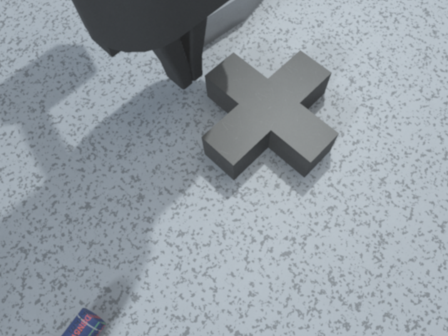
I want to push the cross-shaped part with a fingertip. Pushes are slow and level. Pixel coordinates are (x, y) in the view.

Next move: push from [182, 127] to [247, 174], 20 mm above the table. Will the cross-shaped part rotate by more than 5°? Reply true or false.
true
